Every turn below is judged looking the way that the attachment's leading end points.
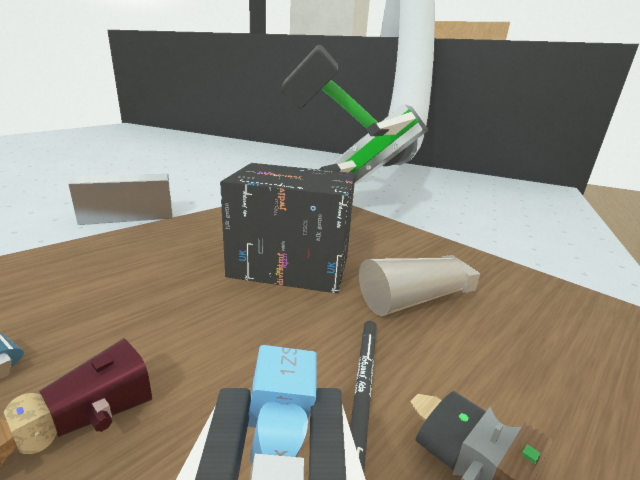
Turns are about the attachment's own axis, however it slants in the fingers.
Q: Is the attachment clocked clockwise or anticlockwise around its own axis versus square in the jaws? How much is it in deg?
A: Clockwise, 12 degrees

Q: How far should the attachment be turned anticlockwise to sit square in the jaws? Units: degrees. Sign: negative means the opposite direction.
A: 12
